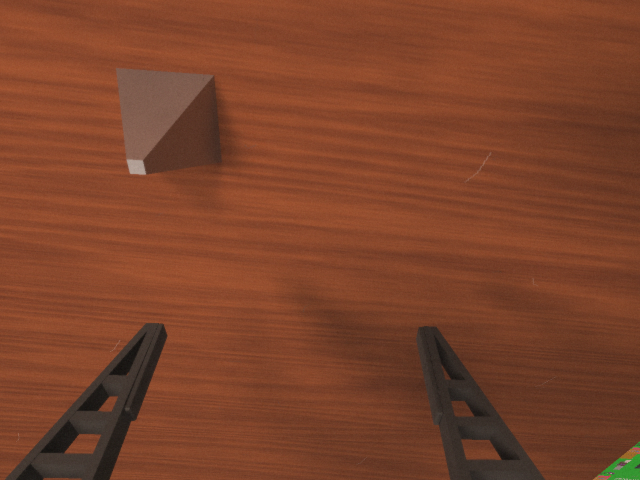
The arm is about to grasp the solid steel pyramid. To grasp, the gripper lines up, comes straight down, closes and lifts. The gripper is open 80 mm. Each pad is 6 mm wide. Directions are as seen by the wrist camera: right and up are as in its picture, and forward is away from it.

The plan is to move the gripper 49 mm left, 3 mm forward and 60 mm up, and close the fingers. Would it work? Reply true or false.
true

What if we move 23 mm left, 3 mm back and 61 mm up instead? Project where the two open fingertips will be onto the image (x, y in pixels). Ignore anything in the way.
(88, 136) and (345, 138)

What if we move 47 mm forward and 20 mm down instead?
(206, 351) and (391, 354)

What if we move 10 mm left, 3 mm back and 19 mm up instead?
(128, 270) and (385, 273)

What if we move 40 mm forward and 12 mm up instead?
(201, 279) and (394, 281)
